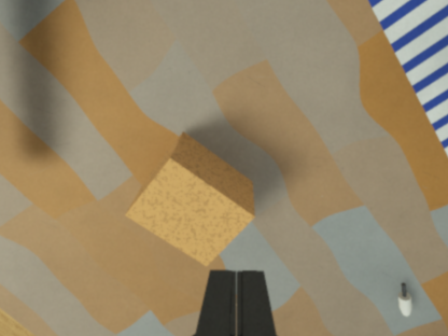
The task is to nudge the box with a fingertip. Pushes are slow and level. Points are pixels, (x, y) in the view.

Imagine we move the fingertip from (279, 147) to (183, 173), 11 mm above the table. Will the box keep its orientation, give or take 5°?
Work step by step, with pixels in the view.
In the view, it goes mostly left.
The center of mass is at (194, 196). Projected to the push's height, it's at (196, 188).
The push's line passes above the center of mass.
Pushing left, above the center of mass, turns it counterclockwise.
Answer: No
